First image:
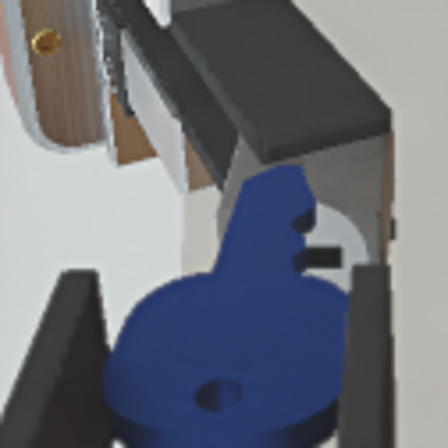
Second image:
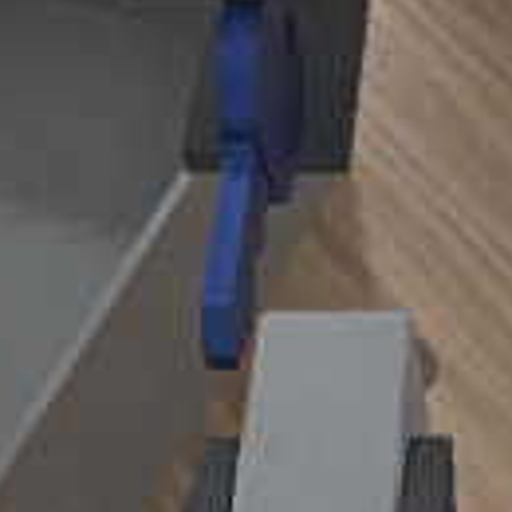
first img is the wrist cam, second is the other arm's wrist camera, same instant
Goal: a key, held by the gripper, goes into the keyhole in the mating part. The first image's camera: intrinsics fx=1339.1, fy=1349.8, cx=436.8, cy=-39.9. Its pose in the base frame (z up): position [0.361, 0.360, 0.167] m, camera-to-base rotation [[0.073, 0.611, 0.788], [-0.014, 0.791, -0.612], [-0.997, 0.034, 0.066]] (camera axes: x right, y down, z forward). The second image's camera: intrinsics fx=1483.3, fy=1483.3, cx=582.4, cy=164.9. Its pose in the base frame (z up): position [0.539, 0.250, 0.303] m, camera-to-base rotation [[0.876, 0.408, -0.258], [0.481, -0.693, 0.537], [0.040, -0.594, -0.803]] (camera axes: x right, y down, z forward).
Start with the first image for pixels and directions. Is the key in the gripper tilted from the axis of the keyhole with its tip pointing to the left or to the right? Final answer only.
right
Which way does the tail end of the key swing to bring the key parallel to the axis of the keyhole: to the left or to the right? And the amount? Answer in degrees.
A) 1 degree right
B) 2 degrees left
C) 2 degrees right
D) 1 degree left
C
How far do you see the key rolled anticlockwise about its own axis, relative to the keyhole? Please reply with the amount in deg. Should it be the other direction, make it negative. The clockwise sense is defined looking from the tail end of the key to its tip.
0
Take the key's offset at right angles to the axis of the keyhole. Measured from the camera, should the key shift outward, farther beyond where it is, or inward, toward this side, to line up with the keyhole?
Outward
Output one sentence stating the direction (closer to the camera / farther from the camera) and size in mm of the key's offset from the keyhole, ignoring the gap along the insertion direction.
The key is 10.1 mm closer to the camera.
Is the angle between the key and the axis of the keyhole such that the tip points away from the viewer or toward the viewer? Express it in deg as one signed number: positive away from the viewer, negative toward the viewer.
0
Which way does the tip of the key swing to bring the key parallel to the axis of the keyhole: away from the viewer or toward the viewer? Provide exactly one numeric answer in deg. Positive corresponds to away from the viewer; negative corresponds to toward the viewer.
0
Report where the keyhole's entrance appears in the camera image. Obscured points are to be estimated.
[300, 257]
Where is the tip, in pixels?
[290, 176]
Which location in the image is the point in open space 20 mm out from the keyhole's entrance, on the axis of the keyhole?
[276, 380]
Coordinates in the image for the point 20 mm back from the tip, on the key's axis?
[256, 291]
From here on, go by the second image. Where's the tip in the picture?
[221, 362]
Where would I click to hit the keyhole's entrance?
[349, 366]
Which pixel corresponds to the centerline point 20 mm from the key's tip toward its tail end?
[250, 166]
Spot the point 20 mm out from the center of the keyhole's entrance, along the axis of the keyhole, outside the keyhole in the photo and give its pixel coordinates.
[368, 175]
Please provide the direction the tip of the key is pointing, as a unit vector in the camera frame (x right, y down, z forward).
[0.01, 0.81, -0.58]
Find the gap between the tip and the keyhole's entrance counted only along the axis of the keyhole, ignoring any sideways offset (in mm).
0.2
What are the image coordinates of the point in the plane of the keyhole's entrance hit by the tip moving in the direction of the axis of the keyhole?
[220, 364]
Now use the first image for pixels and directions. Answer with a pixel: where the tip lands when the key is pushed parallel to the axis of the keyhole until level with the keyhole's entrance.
[290, 175]
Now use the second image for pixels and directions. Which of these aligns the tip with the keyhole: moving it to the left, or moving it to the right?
right
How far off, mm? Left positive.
10.4 mm
